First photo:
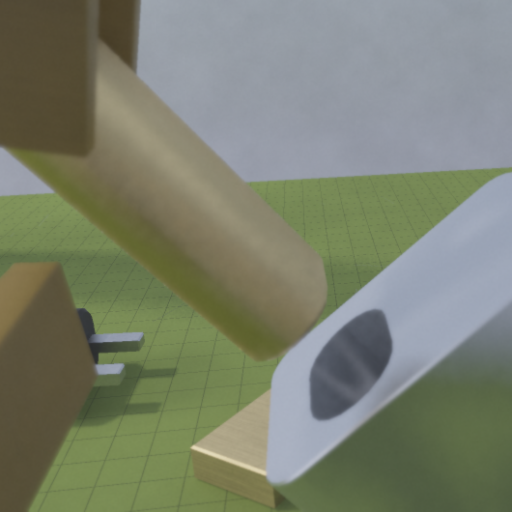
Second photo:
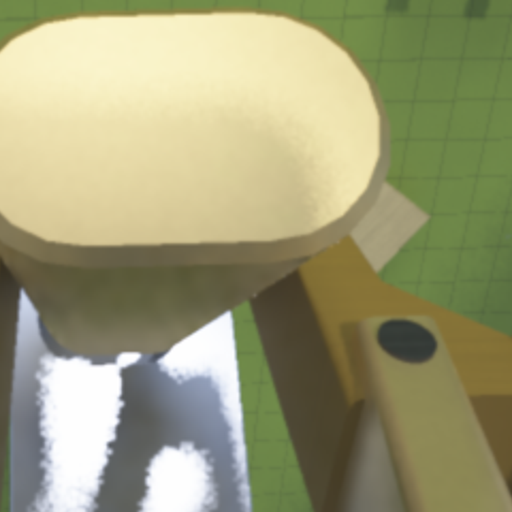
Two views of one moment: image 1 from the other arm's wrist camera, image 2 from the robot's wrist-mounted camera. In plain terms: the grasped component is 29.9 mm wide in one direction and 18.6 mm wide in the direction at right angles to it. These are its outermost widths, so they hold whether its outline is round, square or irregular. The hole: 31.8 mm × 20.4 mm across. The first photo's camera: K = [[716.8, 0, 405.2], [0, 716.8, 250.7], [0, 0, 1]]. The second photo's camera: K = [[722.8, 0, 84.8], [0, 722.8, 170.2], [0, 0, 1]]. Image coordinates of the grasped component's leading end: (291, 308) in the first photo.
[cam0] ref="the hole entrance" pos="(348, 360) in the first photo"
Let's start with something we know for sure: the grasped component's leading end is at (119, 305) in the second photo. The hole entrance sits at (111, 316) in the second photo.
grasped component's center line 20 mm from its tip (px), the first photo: (212, 235)
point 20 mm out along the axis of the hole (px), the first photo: (276, 291)
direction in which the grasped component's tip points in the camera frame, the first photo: [0.62, 0.66, 0.42]
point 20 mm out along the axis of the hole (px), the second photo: (122, 304)
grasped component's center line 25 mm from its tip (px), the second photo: (125, 286)
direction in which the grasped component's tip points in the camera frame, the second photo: [0.01, 0.30, 0.95]
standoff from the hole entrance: 15.6 mm
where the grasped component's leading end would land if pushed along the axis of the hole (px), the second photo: (111, 315)
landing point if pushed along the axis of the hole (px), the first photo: (347, 361)
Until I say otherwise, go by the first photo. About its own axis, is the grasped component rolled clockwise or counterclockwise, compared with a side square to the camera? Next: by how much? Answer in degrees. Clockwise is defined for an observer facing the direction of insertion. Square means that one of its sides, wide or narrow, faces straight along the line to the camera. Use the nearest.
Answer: 18° clockwise
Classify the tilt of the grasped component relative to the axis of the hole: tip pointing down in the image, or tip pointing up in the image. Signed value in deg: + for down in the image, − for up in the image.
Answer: -1
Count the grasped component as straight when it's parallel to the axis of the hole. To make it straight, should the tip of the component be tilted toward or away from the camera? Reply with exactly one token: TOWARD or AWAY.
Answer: TOWARD
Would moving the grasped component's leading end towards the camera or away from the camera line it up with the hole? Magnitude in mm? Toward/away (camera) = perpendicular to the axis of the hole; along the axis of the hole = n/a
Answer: 0.1 mm towards
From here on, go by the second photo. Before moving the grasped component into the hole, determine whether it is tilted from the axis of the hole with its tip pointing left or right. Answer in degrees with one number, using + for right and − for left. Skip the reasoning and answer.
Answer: +4
